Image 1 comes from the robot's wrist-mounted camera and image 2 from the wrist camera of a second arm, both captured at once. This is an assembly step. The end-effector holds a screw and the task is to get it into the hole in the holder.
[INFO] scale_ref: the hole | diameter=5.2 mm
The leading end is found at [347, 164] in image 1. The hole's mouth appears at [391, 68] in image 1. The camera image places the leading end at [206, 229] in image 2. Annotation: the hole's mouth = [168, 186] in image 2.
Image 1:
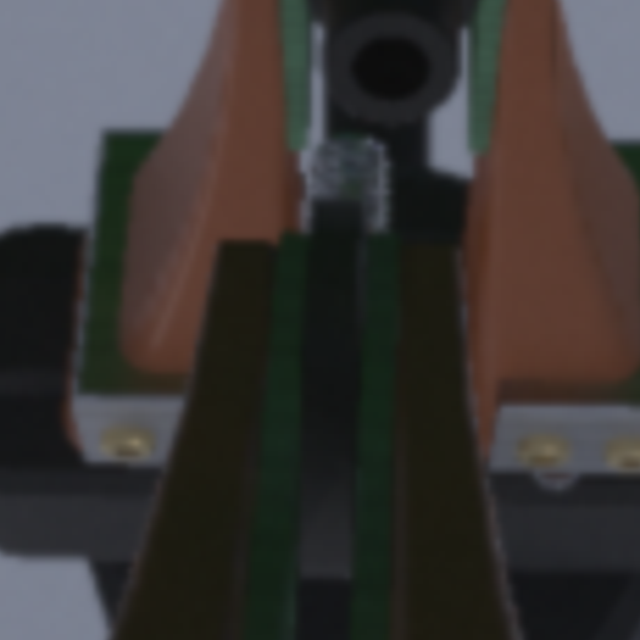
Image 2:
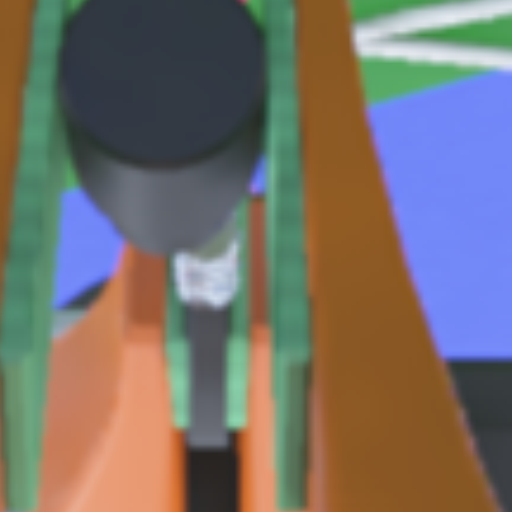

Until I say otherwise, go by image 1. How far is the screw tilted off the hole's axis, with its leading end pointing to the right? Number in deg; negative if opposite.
0

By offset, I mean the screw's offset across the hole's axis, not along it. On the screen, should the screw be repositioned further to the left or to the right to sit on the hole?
It should be repositioned further to the right.

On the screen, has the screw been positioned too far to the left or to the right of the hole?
It has been positioned too far to the left.
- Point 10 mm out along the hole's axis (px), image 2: [170, 228]

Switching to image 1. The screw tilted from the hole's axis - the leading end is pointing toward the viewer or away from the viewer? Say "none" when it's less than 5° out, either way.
none
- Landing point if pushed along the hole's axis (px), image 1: [352, 68]
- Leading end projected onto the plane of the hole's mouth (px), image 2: [206, 186]
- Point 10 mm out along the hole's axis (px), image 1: [389, 163]
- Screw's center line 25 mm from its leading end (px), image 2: [208, 319]
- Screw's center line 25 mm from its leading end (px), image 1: [330, 468]

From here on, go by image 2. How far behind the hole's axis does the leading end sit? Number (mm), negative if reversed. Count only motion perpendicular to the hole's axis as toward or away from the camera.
0

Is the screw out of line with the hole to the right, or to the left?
right
